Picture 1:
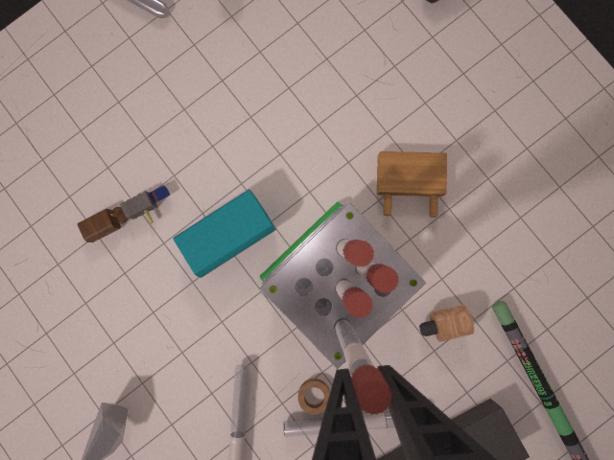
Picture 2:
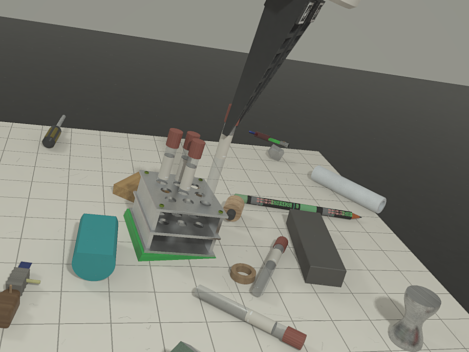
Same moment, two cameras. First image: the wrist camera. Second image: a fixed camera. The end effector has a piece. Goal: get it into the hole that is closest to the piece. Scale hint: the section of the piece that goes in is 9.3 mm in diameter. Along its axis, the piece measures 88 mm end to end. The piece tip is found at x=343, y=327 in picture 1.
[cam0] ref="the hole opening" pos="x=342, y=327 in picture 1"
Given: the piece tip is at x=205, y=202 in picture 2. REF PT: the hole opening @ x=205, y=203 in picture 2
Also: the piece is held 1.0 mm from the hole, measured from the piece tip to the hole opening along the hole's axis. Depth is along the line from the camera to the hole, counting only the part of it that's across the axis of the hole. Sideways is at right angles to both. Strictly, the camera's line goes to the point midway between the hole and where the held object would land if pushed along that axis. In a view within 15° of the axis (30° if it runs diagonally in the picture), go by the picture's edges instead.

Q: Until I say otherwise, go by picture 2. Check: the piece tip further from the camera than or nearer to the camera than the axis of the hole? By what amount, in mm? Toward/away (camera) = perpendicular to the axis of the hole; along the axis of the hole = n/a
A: Further, 0.2 mm
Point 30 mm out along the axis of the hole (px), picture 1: x=351, y=343
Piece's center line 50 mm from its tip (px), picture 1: x=357, y=358
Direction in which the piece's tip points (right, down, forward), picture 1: [-0.02, -0.02, 1.00]
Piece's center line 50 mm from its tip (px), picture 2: x=222, y=149
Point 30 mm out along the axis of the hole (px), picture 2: x=215, y=172
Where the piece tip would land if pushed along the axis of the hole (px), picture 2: x=205, y=203
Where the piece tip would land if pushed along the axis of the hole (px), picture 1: x=343, y=327
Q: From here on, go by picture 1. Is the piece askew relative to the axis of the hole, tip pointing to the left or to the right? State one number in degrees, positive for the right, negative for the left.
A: 1
